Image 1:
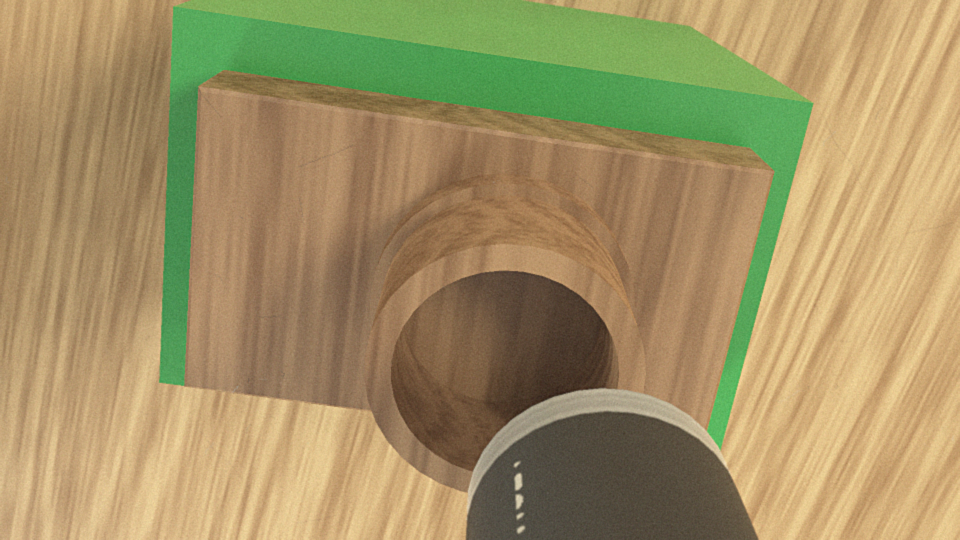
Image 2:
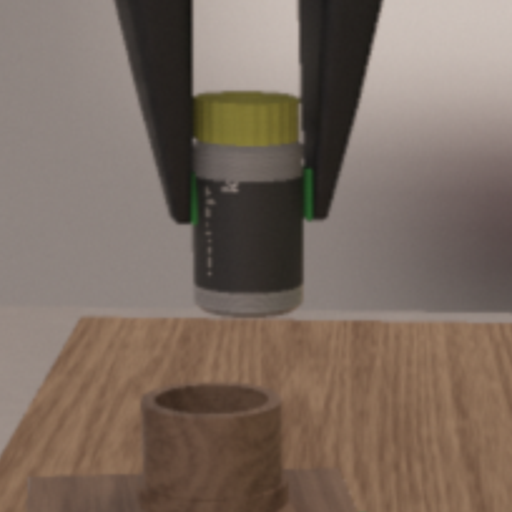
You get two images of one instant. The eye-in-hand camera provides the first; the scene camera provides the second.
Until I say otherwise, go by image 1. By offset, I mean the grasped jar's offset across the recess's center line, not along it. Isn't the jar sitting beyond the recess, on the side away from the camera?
Yes

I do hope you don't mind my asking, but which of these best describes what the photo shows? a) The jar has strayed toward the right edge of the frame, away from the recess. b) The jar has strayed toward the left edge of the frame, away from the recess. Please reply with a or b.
a

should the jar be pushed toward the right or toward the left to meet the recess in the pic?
toward the left

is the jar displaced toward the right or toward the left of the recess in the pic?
toward the right
